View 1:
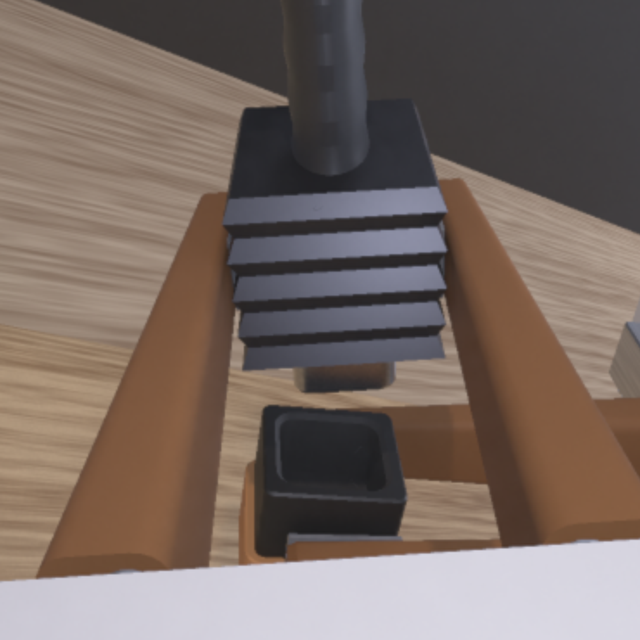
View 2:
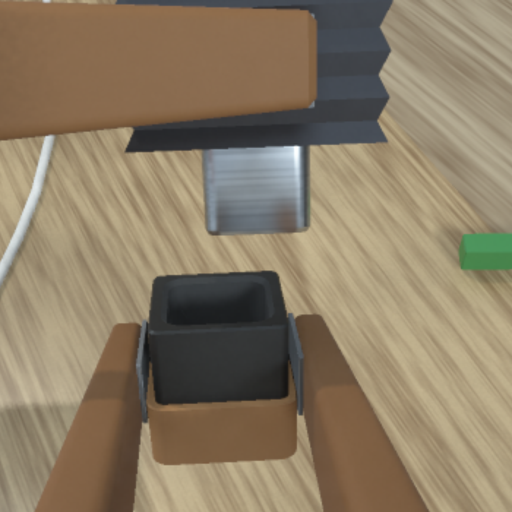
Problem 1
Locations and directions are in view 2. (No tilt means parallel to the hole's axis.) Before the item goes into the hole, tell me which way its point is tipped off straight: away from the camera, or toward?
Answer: Toward
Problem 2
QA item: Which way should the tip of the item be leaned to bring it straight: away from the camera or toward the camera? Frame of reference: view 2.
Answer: The tip should be leaned 12° away from the camera.
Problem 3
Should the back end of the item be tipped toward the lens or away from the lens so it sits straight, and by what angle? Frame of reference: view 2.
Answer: Toward the lens, 12°
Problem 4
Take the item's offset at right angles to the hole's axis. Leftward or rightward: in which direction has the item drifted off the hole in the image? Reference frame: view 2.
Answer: Rightward
